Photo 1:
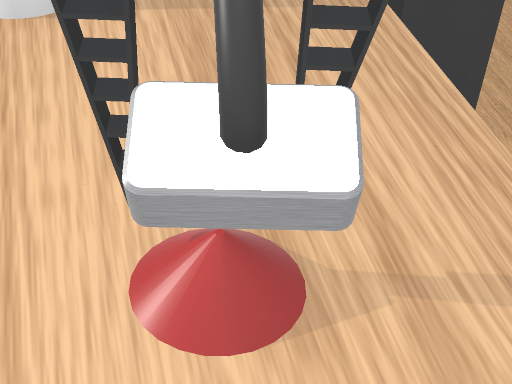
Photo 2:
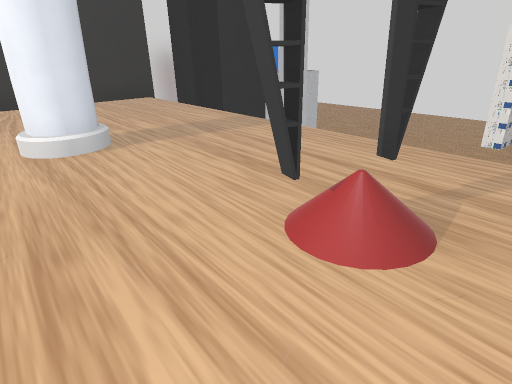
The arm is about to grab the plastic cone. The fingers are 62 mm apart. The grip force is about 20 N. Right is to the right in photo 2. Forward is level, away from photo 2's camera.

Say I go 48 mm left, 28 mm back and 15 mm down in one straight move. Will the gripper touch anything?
Yes
